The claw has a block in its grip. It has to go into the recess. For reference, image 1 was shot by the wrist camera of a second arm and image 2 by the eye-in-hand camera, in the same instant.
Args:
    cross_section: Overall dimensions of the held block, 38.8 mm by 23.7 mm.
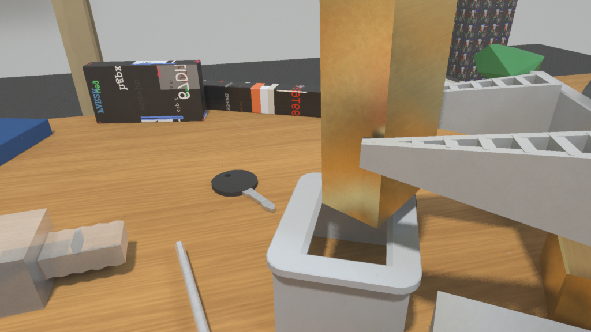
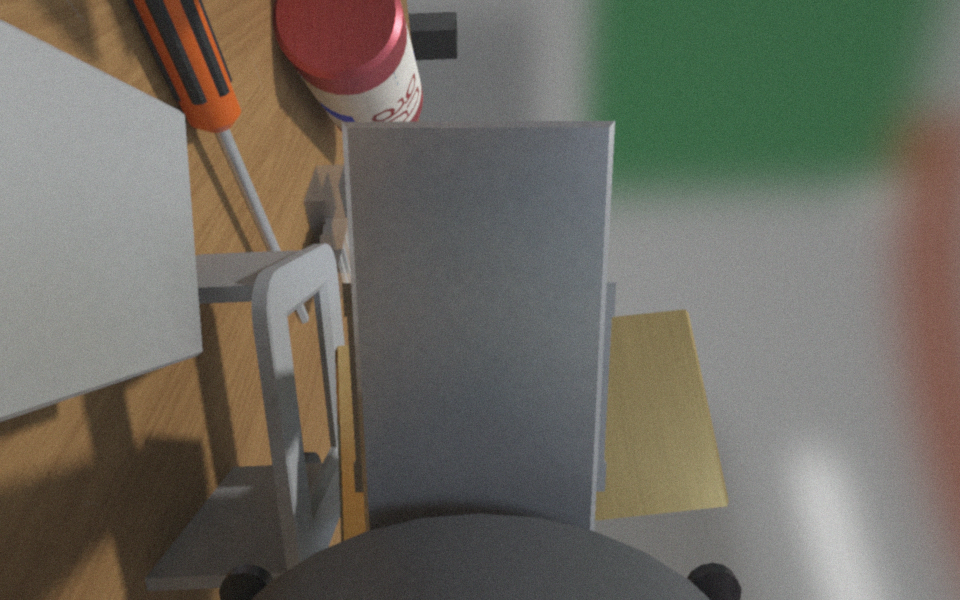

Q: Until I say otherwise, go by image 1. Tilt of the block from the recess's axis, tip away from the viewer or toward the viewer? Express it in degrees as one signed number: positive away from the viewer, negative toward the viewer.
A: 3

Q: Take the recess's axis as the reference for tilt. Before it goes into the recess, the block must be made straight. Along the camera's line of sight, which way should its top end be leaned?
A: Away from the camera

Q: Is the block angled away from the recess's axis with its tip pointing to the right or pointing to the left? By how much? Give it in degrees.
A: 1 deg right

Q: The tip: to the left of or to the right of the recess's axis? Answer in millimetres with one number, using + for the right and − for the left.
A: 8.9

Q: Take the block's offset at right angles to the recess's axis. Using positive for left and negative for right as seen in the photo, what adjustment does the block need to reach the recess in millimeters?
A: +8.9 mm

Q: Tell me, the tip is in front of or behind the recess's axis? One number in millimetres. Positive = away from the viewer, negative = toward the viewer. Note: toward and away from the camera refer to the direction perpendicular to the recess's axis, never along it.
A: 8.7

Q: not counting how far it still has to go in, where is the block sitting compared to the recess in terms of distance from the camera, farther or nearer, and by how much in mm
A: farther, 8.7 mm

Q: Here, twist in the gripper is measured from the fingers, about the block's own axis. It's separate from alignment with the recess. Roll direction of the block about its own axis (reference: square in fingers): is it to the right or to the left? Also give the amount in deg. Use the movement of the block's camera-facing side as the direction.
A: 30 deg left

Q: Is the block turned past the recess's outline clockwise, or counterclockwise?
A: clockwise

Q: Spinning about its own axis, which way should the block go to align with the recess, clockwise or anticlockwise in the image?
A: It should go anticlockwise.
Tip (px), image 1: (377, 192)
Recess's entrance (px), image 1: (351, 220)
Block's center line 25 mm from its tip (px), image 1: (382, 134)
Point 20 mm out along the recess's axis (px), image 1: (354, 174)
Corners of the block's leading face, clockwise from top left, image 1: (325, 204), (378, 164), (426, 181), (376, 228)
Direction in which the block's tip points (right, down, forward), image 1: [0.05, 0.86, 0.50]
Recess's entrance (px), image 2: (320, 392)
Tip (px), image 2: (351, 444)
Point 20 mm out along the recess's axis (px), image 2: (407, 388)
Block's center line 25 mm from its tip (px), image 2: (465, 432)
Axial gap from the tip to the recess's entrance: 8.1 mm
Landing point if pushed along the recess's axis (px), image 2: (314, 445)
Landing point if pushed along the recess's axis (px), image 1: (375, 210)
